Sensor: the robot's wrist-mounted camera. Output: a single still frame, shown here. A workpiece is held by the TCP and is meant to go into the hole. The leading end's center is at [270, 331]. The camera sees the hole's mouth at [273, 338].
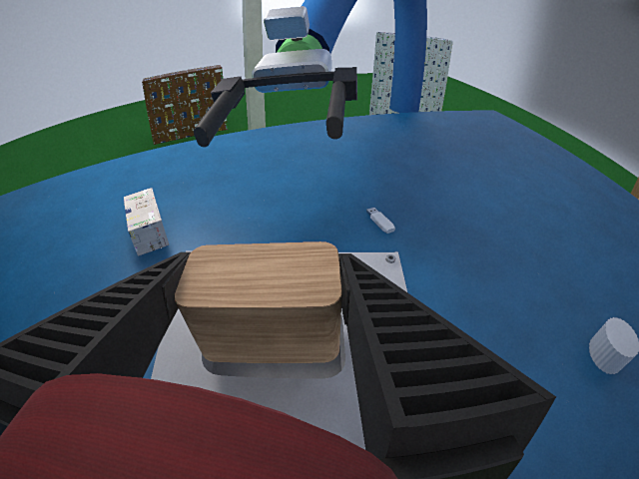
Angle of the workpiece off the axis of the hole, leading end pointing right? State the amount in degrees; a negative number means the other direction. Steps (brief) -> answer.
Leading end at [270, 331]
30 mm back along its center line: [260, 284]
If it were straight, that would be at [263, 291]
The difference has a component of 1.9 px left
At about 2.71 px/mm, that's 1.9 / 2.71 = 0.7 mm
Its tail end leans asin(0.7 / 30) = 1° that way, so its leading end points right
=> 1
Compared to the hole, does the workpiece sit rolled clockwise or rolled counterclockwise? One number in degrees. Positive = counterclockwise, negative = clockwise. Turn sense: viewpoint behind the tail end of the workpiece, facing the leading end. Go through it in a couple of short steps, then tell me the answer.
Across its leading end, its midline runs from [206, 330] to [338, 329]
Matched to the hole, that would run from [206, 330] to [338, 329]
So it's rolled about 0°
=> 0
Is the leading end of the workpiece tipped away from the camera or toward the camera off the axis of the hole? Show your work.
Leading end at [270, 331]
30 mm back along its center line: [260, 284]
If it were straight, that would be at [263, 291]
The difference has a component of 7.7 px away from the camera
At about 2.18 px/mm, that's 7.7 / 2.18 = 3.5 mm
Its tail end leans asin(3.5 / 30) = 7° that way, so its leading end points toward the camera
=> toward
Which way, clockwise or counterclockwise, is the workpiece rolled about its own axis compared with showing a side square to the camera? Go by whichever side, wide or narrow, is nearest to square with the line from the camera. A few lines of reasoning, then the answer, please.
Across its leading end, its midline runs from [206, 330] to [338, 329]
Square to the camera, that would run from [205, 344] to [335, 316]
So it's rolled about 15° clockwise
=> clockwise
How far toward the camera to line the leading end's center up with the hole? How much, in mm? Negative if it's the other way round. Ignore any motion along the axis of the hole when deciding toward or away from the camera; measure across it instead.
-0.3
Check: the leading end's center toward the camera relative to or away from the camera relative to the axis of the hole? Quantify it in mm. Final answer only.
0.3 mm toward
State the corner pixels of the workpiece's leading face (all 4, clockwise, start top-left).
[213, 302], [336, 301], [340, 362], [199, 361]
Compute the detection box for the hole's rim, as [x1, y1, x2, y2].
[202, 302, 345, 378]
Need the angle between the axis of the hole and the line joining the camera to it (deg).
28
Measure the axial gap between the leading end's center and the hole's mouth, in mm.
8.1
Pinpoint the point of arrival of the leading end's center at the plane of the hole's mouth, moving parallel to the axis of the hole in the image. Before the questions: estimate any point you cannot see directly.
[272, 339]
